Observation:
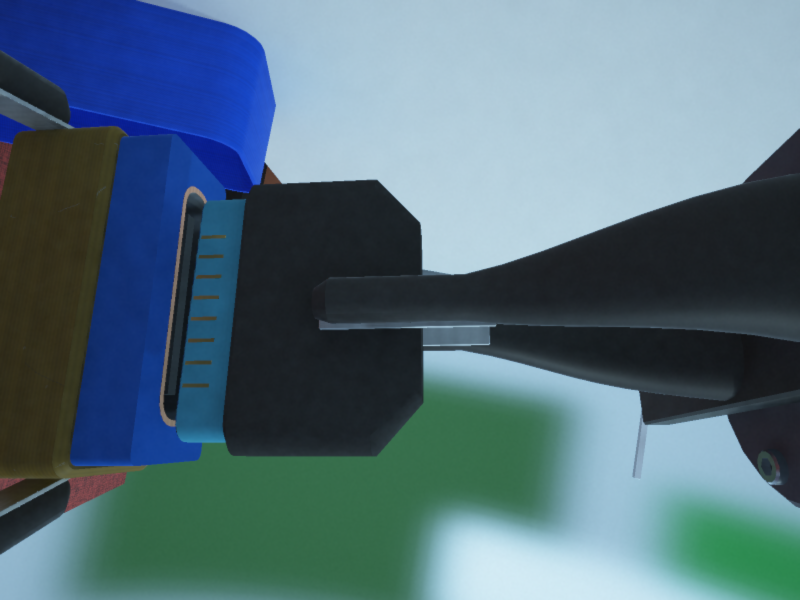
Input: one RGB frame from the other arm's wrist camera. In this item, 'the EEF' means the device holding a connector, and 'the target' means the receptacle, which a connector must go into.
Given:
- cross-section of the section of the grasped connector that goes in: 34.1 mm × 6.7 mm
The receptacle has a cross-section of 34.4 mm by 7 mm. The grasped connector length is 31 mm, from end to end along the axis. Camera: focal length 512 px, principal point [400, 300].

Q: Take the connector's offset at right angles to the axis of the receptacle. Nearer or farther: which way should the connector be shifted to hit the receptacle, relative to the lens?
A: Farther
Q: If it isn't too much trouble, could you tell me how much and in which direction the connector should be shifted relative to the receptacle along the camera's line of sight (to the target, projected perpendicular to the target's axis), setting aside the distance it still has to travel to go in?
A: 4.5 mm away from the camera
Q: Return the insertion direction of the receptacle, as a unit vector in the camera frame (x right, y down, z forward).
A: [-1.00, 0.02, 0.09]
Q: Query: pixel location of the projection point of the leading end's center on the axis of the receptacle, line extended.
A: [214, 300]
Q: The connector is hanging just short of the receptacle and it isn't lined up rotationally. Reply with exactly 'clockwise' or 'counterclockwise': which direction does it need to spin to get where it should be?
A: counterclockwise
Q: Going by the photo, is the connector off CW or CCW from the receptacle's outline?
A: It's off 2° CW.
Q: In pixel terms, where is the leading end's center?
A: [200, 315]
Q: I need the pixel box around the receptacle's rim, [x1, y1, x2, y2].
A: [160, 185, 208, 420]
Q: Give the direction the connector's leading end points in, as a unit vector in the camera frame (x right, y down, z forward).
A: [-1.00, 0.02, 0.09]
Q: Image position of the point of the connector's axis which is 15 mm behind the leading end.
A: [306, 312]
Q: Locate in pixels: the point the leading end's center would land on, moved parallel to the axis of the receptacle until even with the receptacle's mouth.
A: [171, 315]
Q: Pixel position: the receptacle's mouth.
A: [187, 301]
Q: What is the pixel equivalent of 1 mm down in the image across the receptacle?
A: 6.7
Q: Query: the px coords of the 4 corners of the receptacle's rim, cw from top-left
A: [188, 185], [208, 205], [186, 420], [160, 418]
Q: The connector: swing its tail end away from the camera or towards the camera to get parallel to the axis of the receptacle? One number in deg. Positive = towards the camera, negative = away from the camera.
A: 0
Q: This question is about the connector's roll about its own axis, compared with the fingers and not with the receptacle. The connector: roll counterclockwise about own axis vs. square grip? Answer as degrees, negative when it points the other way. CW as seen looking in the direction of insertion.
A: 1
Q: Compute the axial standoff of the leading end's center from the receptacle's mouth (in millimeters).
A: 4.2 mm
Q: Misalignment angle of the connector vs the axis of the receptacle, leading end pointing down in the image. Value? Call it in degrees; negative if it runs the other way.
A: 0
